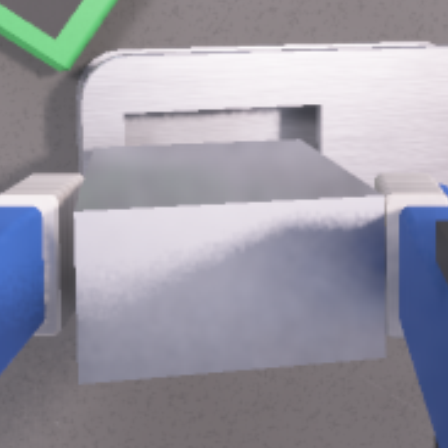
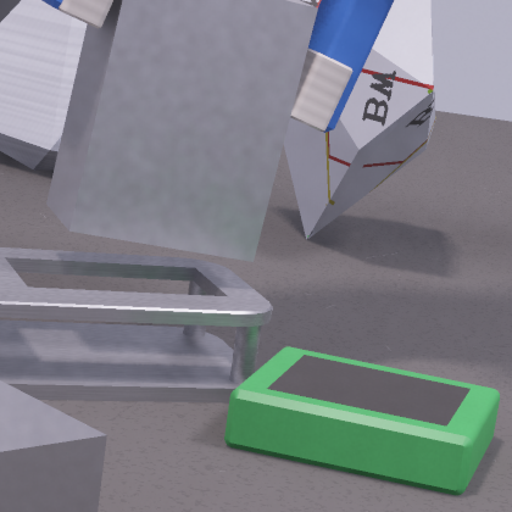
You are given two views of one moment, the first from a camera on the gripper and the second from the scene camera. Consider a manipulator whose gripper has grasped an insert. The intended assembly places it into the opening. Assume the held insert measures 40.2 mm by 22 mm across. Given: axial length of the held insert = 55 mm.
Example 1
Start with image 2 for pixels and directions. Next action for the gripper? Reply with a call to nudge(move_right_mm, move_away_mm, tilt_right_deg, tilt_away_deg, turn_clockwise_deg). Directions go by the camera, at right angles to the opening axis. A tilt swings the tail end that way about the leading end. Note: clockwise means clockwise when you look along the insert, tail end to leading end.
nudge(-5.9, -6.5, -6, 0, 0)
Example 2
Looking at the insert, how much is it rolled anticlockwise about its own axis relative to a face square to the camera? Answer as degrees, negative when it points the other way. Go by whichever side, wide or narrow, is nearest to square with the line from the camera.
+18
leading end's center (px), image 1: (200, 198)
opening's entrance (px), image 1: (227, 165)
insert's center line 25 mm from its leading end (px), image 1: (212, 230)
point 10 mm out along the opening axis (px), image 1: (238, 174)
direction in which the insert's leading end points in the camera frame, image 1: [-0.17, -0.04, 0.98]
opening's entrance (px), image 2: (116, 276)
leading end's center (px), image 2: (149, 233)
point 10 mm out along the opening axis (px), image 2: (121, 230)
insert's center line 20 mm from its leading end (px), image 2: (171, 142)
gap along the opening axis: 9 mm
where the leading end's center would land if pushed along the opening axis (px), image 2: (144, 273)
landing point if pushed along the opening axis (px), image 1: (192, 188)
